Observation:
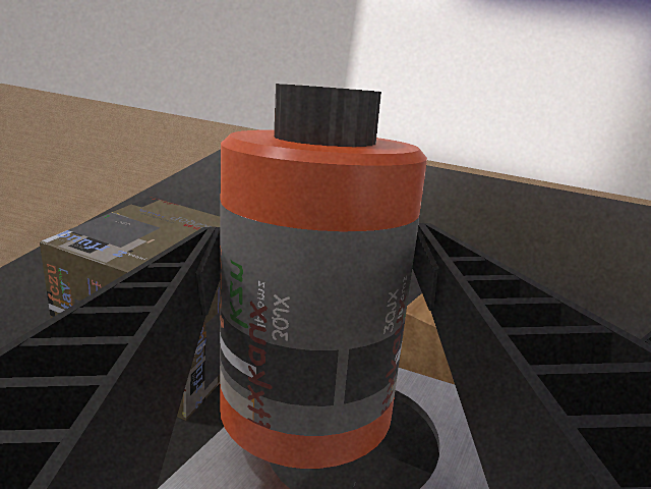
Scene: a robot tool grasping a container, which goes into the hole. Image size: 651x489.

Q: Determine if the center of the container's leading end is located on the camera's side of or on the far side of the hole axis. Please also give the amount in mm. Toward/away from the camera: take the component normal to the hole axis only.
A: Far side, 2.0 mm

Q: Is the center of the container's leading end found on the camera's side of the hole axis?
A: No

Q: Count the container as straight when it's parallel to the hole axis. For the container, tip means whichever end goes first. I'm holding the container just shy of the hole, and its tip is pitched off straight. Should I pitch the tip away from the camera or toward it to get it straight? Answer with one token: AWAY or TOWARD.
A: AWAY

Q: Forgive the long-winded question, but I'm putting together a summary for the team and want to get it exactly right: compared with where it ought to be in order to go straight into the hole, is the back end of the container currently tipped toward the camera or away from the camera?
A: Away

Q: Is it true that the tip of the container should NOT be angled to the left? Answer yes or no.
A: yes

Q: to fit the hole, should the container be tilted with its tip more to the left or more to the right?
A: right
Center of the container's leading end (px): (306, 409)
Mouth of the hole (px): (351, 434)
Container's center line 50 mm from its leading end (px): (317, 247)
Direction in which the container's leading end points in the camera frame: [-0.07, 0.95, 0.31]
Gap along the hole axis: 7.7 mm
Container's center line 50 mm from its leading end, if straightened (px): (300, 250)
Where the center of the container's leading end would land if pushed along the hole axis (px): (307, 430)
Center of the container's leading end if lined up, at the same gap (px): (351, 413)
